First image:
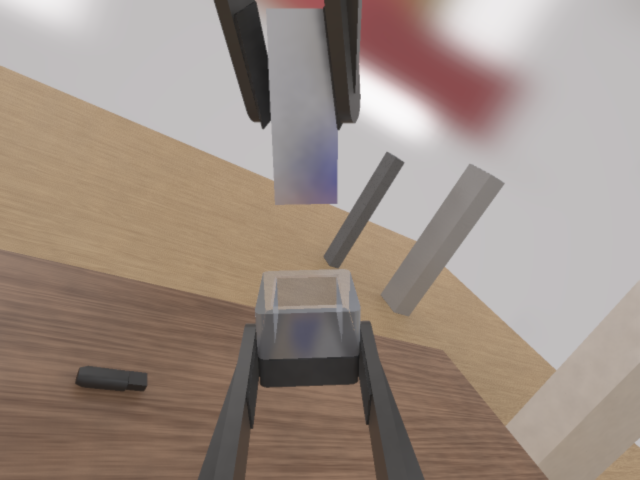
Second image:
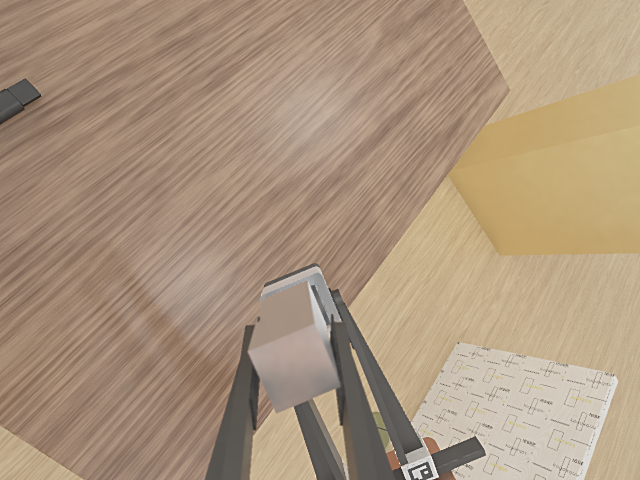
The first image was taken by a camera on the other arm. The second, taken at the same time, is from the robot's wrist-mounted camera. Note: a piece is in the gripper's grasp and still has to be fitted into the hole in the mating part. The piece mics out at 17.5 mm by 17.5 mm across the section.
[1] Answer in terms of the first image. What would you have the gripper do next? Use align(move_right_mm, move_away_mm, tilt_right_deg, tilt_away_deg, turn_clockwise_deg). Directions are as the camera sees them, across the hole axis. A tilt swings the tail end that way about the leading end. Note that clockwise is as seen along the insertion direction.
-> align(-0.1, -9.7, 0, 0, 0)
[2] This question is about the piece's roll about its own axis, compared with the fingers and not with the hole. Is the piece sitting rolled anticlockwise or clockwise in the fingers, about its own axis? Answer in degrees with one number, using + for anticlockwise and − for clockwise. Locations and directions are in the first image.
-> +21
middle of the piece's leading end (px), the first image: x=305, y=197
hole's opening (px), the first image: x=307, y=288
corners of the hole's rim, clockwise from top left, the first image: x=276, y=276, x=336, y=275, x=342, y=303, x=272, y=305
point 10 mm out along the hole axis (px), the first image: x=306, y=257
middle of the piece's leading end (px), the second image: x=294, y=311
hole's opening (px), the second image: x=302, y=313
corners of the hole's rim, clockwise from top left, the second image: x=272, y=302, x=314, y=285, x=331, y=325, x=290, y=342
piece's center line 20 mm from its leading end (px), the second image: x=294, y=329
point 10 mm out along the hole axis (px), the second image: x=303, y=321
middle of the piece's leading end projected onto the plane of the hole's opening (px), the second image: x=294, y=293
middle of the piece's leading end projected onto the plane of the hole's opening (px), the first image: x=307, y=275
